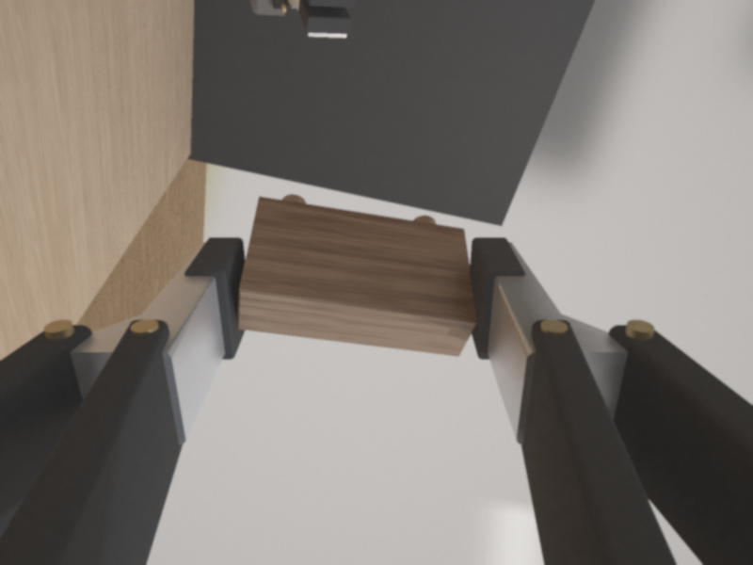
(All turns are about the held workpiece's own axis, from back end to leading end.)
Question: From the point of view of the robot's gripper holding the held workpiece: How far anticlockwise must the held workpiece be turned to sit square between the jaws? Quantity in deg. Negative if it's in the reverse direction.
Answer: 12
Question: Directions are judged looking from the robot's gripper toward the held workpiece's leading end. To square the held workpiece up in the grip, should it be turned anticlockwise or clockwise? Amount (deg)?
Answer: anticlockwise, 12°
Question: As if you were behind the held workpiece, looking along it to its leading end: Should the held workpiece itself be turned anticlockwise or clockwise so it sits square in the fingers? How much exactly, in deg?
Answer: anticlockwise, 12°
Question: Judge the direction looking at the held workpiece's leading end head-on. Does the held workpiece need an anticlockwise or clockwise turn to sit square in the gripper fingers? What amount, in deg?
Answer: clockwise, 12°
